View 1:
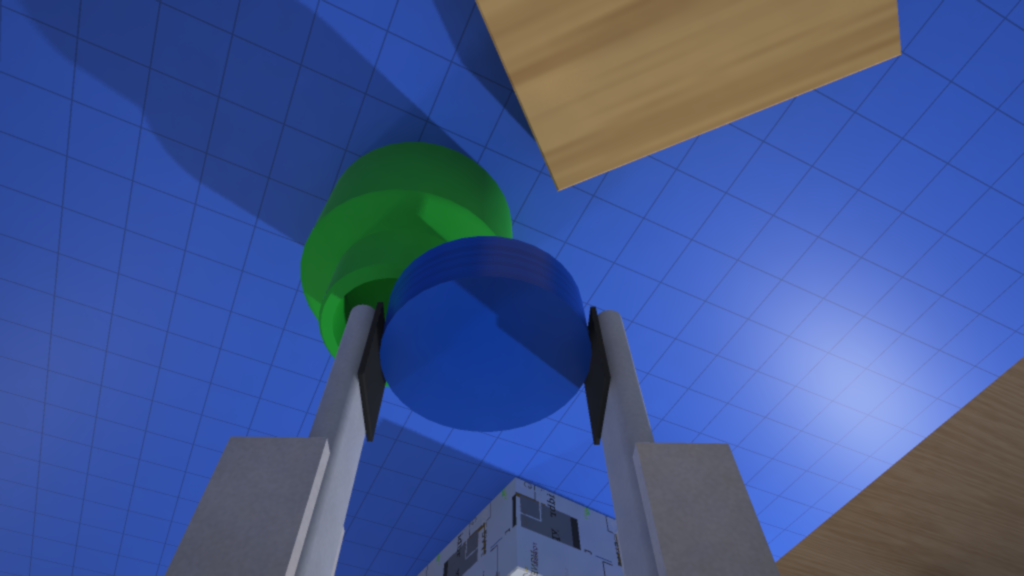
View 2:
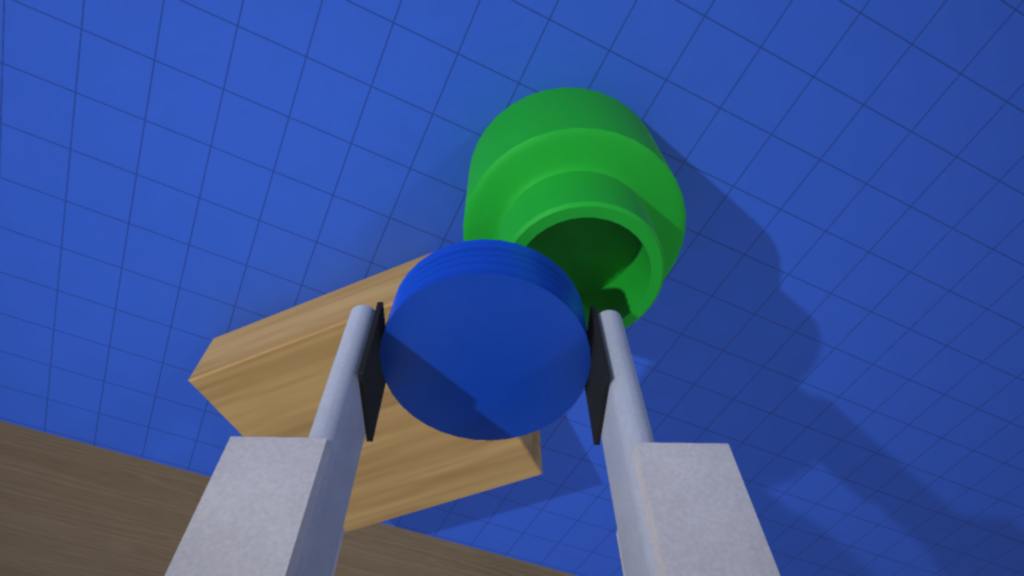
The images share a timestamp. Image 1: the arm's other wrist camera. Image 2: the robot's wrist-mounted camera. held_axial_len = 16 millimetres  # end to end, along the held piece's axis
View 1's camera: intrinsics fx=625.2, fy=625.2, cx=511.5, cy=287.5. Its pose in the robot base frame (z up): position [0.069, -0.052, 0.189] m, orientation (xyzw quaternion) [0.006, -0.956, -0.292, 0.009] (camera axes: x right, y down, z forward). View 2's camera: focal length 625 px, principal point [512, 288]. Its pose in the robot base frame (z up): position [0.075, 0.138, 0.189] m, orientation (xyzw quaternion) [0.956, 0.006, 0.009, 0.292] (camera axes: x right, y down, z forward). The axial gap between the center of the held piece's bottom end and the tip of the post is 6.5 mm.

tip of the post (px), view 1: [397, 332]
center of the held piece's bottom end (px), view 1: [486, 317]
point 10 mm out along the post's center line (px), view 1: [392, 356]
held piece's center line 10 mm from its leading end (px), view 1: [486, 344]
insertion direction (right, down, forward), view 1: [-0.01, -0.56, 0.83]
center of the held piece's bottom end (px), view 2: [488, 324]
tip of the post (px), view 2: [582, 278]
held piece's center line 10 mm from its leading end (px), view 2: [486, 348]
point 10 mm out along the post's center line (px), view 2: [587, 301]
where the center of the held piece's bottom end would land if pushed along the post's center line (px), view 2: [488, 309]
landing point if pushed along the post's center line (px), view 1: [486, 302]
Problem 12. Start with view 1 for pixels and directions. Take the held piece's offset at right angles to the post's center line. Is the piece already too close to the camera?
Yes
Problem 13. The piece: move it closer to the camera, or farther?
Farther
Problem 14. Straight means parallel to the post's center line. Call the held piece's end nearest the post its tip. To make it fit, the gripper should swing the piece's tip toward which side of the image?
Right
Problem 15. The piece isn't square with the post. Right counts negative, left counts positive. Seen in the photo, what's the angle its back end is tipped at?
-1.6°
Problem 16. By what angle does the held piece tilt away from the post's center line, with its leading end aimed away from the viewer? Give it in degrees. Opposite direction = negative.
-2.3
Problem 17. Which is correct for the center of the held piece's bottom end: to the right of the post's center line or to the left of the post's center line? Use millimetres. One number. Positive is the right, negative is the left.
22.1
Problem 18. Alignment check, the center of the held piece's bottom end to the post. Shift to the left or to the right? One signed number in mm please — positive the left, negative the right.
22.1
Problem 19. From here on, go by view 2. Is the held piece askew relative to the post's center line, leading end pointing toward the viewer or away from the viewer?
away
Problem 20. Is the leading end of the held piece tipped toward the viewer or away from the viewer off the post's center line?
away
